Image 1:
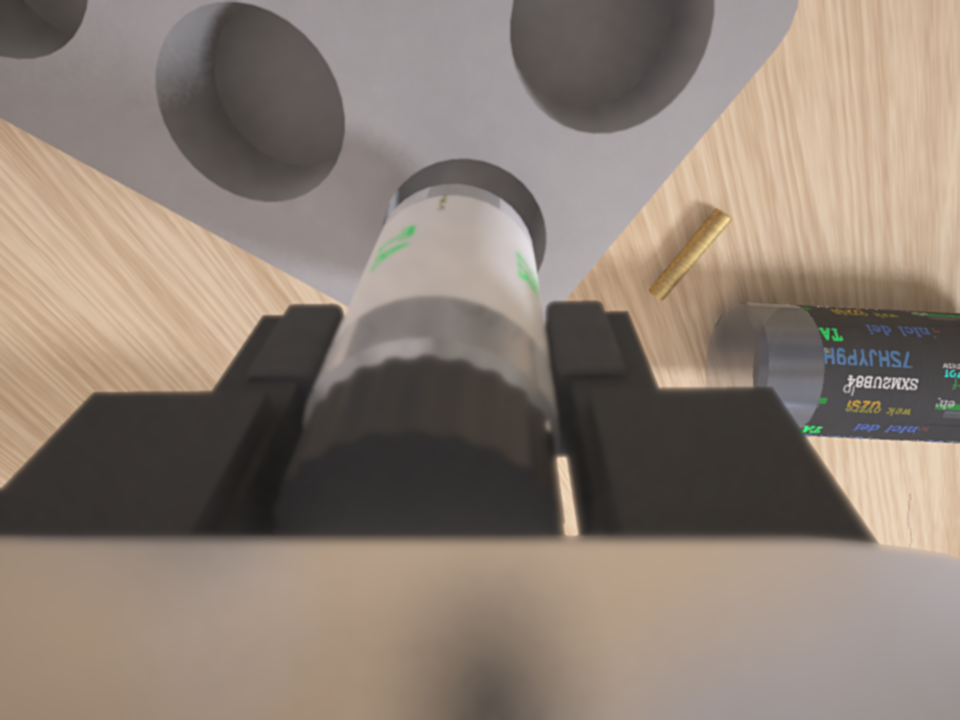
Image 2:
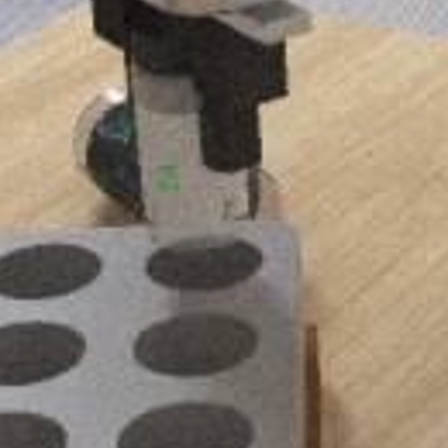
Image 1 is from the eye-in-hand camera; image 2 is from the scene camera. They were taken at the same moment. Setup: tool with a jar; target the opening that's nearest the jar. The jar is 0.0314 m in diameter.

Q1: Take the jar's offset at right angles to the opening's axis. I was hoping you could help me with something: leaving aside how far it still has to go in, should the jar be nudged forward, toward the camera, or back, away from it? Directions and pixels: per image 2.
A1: back
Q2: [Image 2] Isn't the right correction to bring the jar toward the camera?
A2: No
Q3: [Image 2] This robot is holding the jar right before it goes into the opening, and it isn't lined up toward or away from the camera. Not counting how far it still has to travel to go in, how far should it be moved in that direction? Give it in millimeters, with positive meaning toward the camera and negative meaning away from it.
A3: -1.8 mm
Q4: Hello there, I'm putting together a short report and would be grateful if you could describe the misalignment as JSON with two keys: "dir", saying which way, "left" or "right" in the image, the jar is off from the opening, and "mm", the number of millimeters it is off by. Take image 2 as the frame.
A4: {"dir": "left", "mm": 0.9}
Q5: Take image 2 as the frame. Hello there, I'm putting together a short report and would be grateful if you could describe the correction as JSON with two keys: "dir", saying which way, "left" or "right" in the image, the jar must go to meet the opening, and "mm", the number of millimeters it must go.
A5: {"dir": "right", "mm": 0.9}
